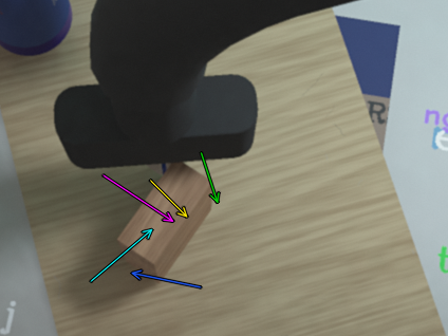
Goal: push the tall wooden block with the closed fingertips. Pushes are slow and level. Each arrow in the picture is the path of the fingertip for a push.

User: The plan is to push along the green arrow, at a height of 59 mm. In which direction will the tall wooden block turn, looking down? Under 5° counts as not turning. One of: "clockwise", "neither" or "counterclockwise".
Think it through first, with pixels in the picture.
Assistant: The push goes from (201, 152) to (217, 201).
In the picture, it goes mostly down.
The center of mass is at (167, 223). Projected to the push's height, it's at (165, 214).
The push's line passes right of the center of mass.
Pushing down, right of the center of mass, turns it clockwise.
Answer: clockwise
